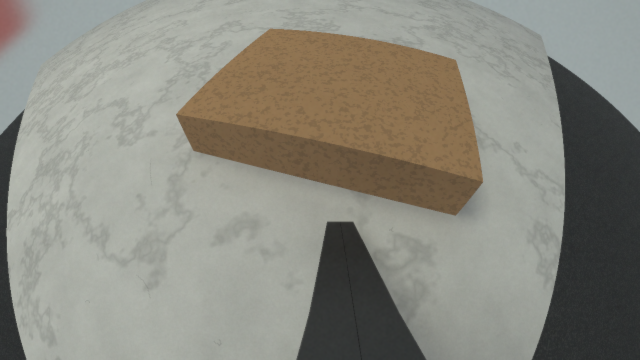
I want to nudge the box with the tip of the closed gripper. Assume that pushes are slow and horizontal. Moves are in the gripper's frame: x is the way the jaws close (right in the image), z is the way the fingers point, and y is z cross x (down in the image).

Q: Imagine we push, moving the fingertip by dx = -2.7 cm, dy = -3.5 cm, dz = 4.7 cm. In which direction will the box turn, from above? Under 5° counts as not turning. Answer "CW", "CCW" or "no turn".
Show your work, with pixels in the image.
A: The push goes from (339, 227) to (293, 143).
In the image, it goes mostly up.
The center of mass is at (341, 91). Projected to the push's height, it's at (340, 101).
The push's line passes left of the center of mass.
Pushing up, left of the center of mass, turns it clockwise.
Answer: CW

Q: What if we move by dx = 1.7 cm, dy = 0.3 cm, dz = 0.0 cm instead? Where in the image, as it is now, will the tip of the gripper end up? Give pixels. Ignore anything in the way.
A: (371, 232)
